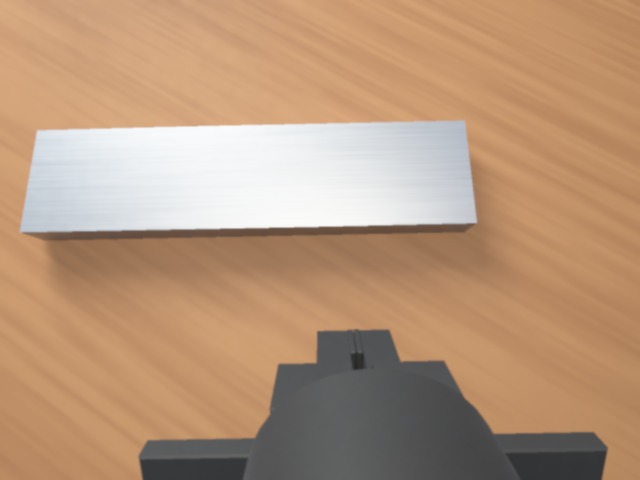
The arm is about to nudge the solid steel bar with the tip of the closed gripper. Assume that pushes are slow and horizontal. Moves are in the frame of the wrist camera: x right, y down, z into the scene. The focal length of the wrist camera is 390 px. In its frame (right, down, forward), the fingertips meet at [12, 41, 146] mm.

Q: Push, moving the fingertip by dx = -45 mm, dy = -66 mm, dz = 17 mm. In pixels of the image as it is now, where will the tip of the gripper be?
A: [242, 179]

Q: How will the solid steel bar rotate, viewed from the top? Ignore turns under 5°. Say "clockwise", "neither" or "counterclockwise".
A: neither

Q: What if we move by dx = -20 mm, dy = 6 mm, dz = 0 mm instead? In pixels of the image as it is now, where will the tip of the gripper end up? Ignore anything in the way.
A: [300, 363]
